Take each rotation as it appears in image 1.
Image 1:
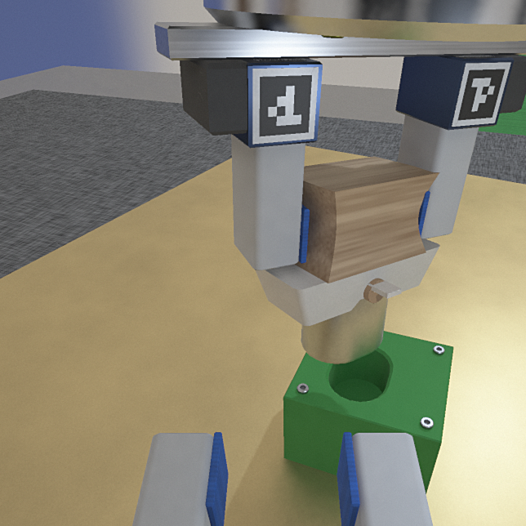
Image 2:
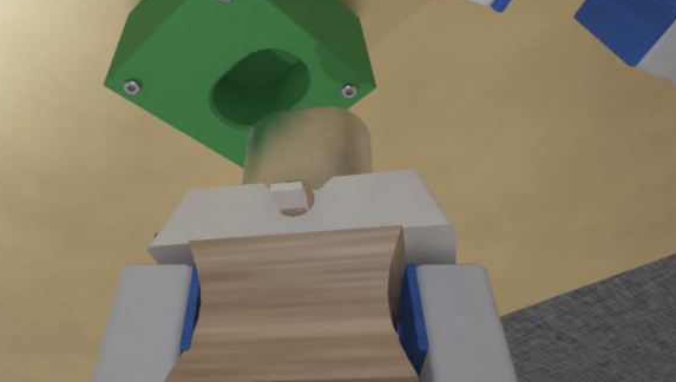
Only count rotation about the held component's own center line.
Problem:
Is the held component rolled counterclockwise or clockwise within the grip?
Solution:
Counterclockwise
